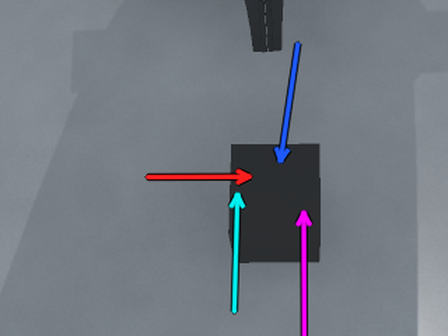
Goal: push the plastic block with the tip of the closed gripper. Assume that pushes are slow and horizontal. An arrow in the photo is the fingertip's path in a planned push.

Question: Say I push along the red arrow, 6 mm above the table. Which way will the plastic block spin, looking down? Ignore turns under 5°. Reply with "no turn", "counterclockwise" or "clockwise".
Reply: clockwise
